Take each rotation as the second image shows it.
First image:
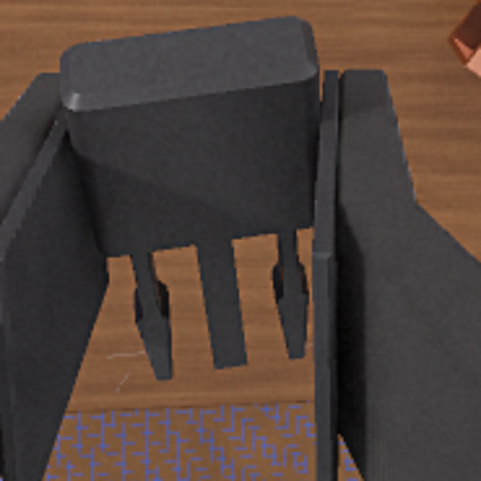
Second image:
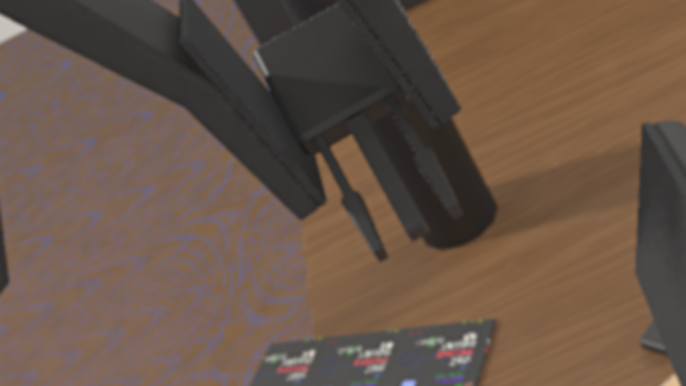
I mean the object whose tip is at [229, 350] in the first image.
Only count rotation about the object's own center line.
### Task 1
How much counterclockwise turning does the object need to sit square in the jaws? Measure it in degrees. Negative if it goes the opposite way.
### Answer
9

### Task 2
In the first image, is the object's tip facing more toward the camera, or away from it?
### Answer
away

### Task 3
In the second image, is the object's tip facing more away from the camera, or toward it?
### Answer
toward
